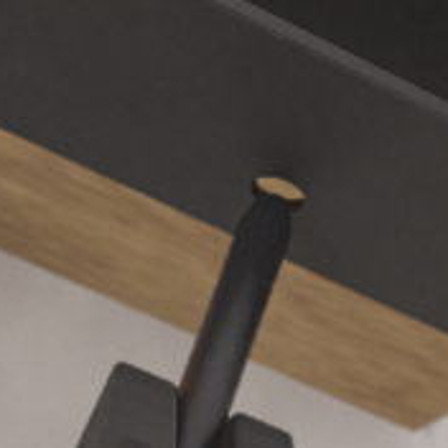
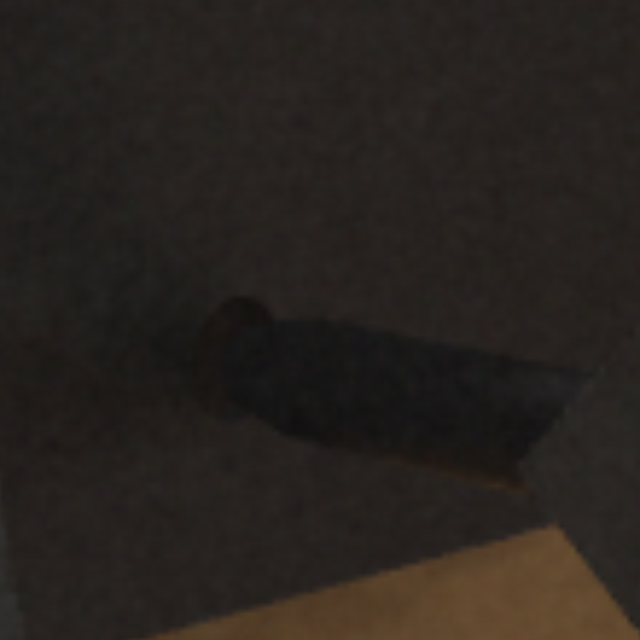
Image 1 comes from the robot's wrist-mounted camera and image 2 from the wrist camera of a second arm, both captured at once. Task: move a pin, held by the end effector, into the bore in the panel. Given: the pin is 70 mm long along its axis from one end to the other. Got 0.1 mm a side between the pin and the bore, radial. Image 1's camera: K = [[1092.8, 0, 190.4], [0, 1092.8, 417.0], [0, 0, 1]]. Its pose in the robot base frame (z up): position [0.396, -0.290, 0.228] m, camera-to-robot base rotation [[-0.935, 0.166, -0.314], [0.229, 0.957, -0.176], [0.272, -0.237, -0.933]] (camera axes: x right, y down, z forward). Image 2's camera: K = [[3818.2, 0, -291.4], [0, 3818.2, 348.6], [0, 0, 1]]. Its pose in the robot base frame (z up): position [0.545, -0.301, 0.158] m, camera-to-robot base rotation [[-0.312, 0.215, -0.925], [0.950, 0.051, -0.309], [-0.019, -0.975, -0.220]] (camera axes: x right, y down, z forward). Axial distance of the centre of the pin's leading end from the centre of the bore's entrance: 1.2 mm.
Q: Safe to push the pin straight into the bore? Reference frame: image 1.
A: Yes. It's lined up and straight, so guide it straight in.
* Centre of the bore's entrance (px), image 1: (277, 194)
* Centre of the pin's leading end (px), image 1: (274, 203)
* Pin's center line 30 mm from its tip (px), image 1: (198, 415)
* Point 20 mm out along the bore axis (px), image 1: (228, 332)
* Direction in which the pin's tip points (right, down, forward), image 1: [0.32, -0.89, 0.32]
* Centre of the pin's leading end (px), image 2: (250, 365)
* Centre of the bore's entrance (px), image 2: (235, 359)
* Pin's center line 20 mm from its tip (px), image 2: (532, 428)
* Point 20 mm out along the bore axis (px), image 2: (514, 422)
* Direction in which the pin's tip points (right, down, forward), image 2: [-0.62, -0.16, 0.77]
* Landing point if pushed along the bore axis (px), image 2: (235, 362)
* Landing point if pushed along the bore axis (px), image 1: (277, 195)
